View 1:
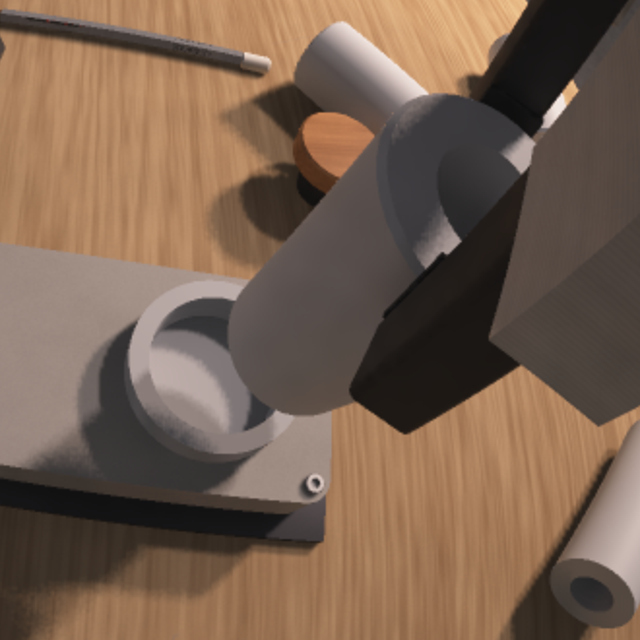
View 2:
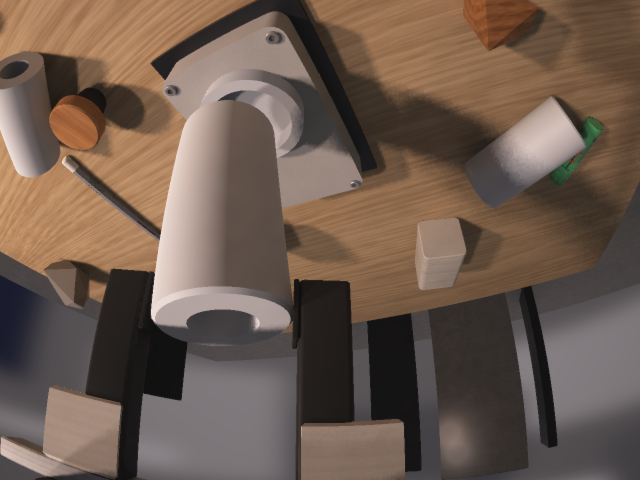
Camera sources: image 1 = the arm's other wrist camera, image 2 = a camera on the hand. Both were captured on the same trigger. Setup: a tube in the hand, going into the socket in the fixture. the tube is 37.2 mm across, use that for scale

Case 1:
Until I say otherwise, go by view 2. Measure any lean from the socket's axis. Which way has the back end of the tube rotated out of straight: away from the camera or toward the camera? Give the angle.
Toward the camera, 7°
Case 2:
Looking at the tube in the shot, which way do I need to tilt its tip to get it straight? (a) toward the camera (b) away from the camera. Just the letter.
a
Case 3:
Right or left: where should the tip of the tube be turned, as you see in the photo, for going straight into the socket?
right
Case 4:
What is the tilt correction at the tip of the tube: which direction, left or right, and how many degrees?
Right, 6°
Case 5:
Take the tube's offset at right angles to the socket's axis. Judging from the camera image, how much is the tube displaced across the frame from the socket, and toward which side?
7.6 mm toward the left
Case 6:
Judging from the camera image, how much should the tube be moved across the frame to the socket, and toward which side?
7.6 mm toward the right
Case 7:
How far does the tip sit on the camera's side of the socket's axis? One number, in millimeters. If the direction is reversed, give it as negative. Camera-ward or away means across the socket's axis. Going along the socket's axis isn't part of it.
11.2
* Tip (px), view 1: [300, 338]
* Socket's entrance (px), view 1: [220, 362]
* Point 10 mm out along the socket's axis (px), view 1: [231, 348]
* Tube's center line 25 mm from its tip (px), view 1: [345, 308]
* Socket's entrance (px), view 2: [249, 124]
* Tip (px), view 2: [228, 140]
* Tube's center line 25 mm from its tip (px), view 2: [225, 183]
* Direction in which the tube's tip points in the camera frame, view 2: [-0.14, -0.81, 0.57]
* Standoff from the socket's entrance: 25.4 mm
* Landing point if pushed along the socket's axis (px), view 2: [238, 103]
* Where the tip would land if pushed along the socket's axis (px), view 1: [266, 376]
